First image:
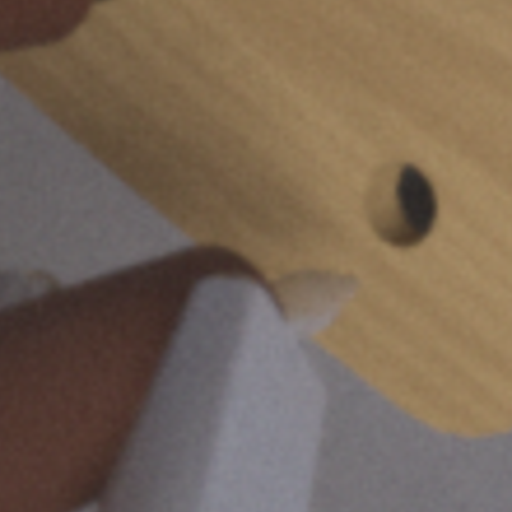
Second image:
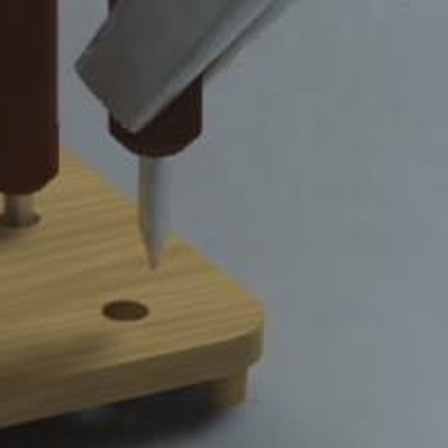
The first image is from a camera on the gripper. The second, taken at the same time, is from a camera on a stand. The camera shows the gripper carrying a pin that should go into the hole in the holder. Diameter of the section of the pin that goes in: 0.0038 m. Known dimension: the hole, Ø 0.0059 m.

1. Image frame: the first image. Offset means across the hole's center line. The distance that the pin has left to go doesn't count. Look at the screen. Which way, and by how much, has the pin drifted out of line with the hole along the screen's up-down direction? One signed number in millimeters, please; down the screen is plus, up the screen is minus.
+3.7 mm
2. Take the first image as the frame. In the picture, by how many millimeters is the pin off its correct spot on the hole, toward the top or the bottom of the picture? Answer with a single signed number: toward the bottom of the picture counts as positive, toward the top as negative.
+3.7 mm
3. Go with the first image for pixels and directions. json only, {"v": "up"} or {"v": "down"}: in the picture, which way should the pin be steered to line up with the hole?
{"v": "up"}
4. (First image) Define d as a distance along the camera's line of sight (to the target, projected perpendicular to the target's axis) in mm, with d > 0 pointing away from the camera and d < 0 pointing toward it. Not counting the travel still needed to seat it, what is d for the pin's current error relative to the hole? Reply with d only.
1.3
